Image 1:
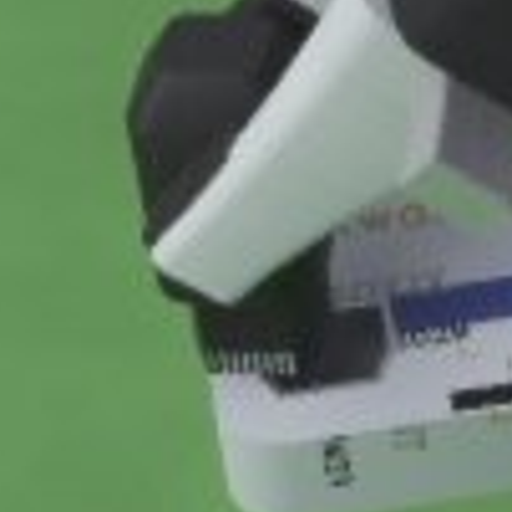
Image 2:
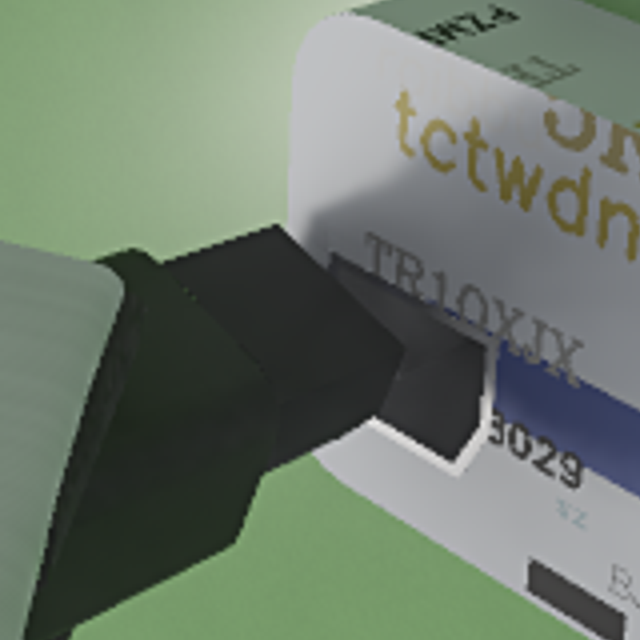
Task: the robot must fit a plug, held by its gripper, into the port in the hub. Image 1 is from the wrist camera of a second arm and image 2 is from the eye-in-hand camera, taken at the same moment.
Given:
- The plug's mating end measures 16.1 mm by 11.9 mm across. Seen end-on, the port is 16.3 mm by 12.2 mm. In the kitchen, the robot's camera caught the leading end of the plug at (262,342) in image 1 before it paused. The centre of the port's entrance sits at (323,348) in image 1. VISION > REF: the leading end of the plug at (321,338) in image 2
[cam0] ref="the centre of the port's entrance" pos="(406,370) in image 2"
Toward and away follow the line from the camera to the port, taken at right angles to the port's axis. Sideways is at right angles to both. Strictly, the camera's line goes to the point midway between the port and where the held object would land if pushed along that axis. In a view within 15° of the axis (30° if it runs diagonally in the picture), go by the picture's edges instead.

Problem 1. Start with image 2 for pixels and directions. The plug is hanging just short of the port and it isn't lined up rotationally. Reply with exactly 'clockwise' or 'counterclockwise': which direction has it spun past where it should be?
clockwise

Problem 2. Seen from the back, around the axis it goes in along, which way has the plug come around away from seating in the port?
Clockwise

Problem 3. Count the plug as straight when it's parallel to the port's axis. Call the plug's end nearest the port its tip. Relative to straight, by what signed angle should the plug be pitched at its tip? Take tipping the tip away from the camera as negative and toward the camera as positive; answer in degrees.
+2.5°

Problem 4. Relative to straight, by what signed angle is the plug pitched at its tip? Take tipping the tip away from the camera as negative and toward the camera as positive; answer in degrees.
-2.5°

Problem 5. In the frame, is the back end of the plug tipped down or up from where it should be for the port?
up

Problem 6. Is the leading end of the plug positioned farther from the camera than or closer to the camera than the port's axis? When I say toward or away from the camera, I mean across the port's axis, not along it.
farther

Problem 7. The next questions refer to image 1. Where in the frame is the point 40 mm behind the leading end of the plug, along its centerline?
(221,87)

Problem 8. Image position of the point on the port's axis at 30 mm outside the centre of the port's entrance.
(301,175)

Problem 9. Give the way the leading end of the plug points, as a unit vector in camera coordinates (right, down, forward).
[0.02, 0.74, 0.68]

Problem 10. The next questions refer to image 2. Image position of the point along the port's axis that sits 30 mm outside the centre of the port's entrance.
(83,549)

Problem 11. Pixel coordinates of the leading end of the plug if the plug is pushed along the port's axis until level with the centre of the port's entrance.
(342,327)

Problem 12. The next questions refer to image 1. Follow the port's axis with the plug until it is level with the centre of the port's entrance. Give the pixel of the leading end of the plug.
(264,354)

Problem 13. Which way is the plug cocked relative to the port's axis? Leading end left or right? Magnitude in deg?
right, 0.7 deg
